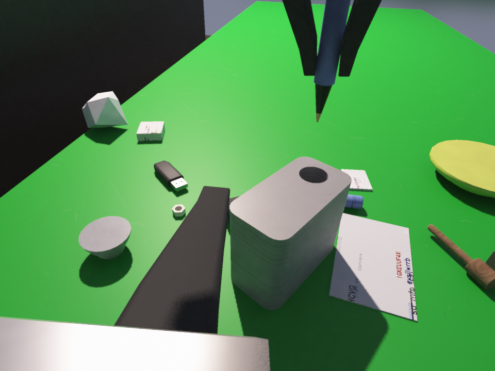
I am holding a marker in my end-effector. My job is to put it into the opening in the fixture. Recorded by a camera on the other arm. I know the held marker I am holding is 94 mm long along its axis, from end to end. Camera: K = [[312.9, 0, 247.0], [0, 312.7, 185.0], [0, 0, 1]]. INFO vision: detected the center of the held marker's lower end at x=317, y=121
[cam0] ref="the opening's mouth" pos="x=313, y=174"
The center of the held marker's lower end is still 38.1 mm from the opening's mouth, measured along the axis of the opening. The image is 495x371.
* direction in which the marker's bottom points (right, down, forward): [-0.02, 0.80, 0.60]
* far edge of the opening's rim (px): x=314, y=166
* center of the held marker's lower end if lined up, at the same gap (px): x=323, y=121
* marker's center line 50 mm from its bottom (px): x=333, y=27
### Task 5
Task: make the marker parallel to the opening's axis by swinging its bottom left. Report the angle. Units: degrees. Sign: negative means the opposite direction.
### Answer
0.0
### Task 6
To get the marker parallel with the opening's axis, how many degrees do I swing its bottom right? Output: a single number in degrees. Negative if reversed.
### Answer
0.0
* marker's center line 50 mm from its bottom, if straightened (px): x=333, y=27
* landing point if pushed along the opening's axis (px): x=308, y=175
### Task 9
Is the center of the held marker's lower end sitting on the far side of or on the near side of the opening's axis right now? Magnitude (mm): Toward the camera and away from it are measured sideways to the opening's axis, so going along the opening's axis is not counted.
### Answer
near side, 1.5 mm
